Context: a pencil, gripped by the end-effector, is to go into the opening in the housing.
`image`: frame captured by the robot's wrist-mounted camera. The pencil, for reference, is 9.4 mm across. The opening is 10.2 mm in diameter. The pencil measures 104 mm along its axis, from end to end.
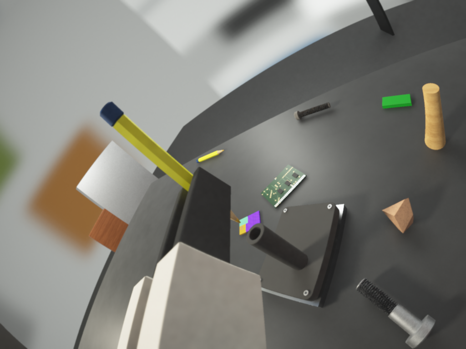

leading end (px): (240, 222)
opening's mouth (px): (254, 233)
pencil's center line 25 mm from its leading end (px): (213, 201)
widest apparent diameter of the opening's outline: 15 px
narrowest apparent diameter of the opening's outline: 9 px
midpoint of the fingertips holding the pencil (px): (203, 190)
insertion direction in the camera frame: [0.71, 0.58, 0.38]
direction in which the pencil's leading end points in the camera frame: [0.65, 0.62, 0.45]
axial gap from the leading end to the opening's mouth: 15.0 mm
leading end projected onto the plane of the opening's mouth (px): (255, 232)

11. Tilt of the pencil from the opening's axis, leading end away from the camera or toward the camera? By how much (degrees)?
5° away

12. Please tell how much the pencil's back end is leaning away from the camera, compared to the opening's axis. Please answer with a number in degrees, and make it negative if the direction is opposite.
-5
